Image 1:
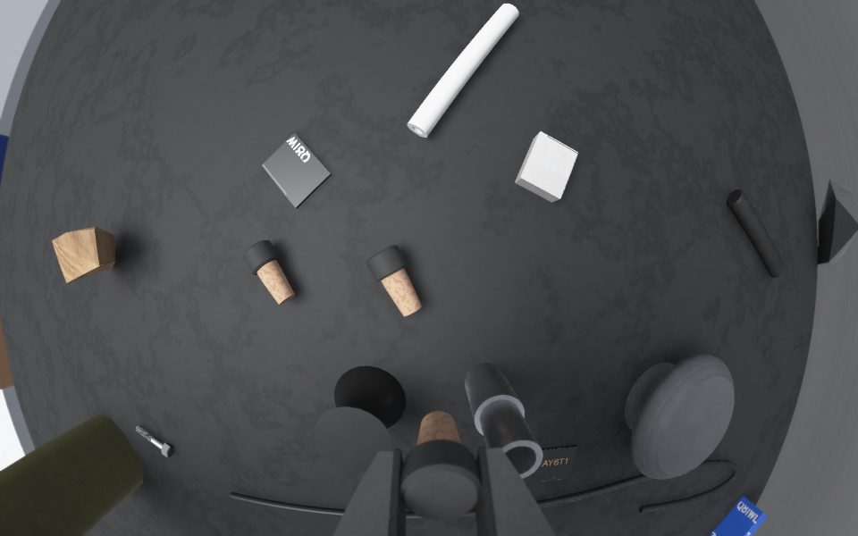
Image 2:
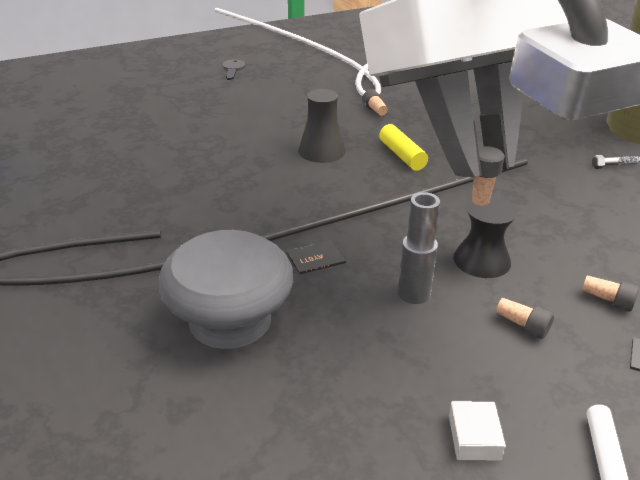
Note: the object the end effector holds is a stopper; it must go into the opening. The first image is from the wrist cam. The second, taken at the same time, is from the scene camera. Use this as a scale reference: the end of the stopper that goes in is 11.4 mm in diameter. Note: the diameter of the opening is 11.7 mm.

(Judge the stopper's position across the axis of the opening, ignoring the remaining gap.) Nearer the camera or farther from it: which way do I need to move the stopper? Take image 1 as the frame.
Farther from it.
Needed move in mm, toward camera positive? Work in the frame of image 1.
-22 mm
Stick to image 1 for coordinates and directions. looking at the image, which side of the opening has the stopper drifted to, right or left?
left
